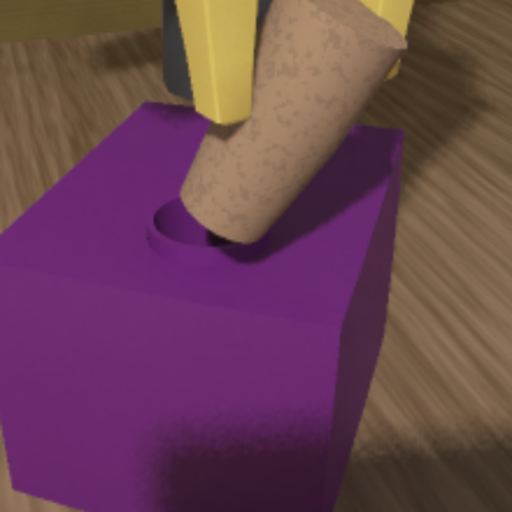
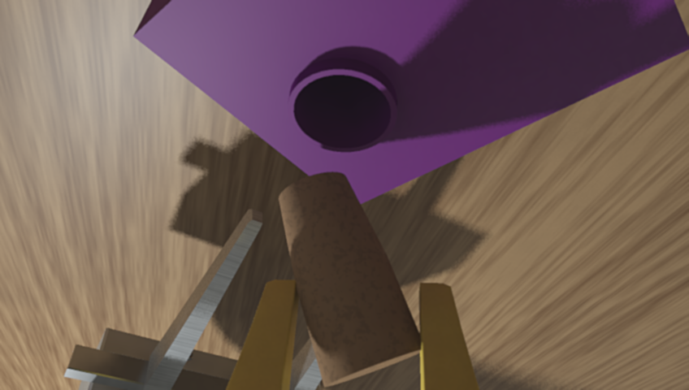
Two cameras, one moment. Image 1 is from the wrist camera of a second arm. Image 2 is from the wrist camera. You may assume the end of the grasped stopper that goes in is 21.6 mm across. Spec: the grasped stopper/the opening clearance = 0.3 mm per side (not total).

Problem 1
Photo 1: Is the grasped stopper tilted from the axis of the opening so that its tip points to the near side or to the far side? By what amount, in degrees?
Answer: Far side, 3 degrees

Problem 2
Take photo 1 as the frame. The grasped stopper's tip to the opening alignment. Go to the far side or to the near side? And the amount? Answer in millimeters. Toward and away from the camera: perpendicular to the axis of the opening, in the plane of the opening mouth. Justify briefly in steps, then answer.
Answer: Photo 1: tip at (222, 211), opening at (208, 218)
Photo 2: tip at (313, 189), opening at (342, 114)
Let g be the gap along the axis, d the offset away from photo 1's camera, and s the offset to the right in photo 1
s ≈ 2.6 mm
In photo 1 it looks 1.3 mm out along the axis: 0.88 g + 0.48 d = 1.3
In photo 2 it looks 18.3 mm out along the axis: 0.67 g - 0.66 d + 0.35 s = 18.3
Solving: g = 10.2 mm, d = -16.0 mm
Final answer: Far side, 16.0 mm

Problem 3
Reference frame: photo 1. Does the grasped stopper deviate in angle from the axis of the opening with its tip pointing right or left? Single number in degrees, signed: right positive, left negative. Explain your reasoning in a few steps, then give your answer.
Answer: Tip at (222, 211)
30 mm back along its center line: (307, 74)
If it were straight, that would be at (222, 51)
The difference has a component of 85.6 px right
At about 5.98 px/mm, that's 85.6 / 5.98 = 14.3 mm
Its back end leans asin(14.3 / 30) = 28° that way, so its tip points left
Final answer: -28
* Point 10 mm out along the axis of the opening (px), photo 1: (208, 173)
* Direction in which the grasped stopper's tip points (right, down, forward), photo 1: [-0.45, 0.81, 0.37]
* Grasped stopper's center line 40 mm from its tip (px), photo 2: (370, 353)
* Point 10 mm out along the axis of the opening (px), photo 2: (339, 145)
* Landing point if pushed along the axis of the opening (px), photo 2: (317, 158)
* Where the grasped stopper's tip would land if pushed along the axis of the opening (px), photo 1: (222, 259)
